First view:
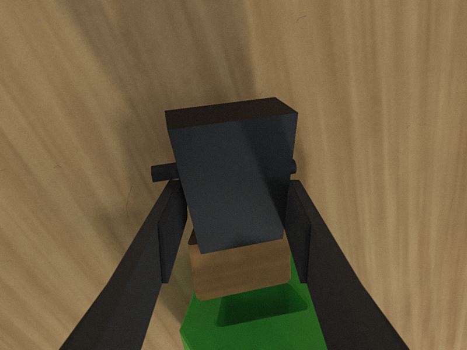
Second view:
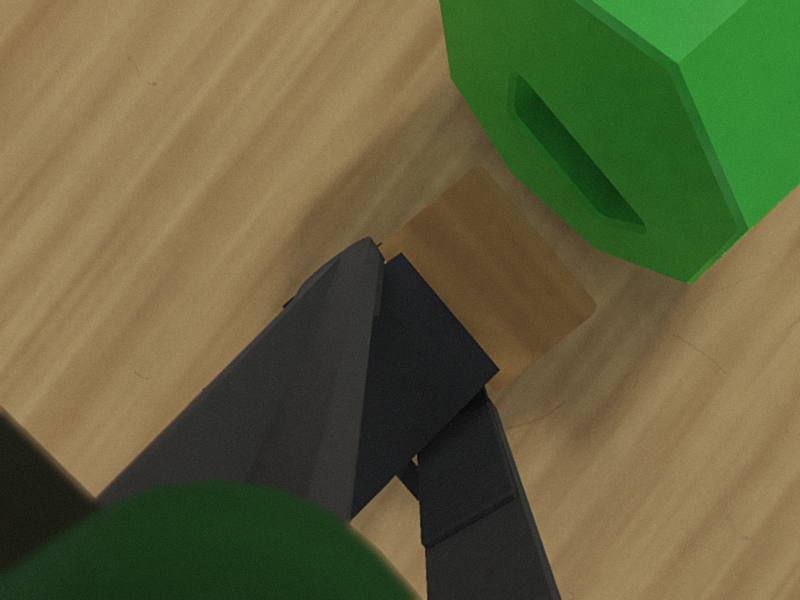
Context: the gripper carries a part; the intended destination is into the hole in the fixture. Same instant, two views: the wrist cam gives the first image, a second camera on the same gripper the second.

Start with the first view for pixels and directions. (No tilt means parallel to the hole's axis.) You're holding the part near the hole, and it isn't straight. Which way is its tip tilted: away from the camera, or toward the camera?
toward
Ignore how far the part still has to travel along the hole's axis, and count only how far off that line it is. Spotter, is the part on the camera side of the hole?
Yes
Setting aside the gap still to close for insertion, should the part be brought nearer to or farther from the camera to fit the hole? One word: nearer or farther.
farther
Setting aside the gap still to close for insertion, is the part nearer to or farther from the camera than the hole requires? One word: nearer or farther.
nearer
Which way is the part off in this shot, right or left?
It's off to the left.
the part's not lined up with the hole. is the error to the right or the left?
to the left
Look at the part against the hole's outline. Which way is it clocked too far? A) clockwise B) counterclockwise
B
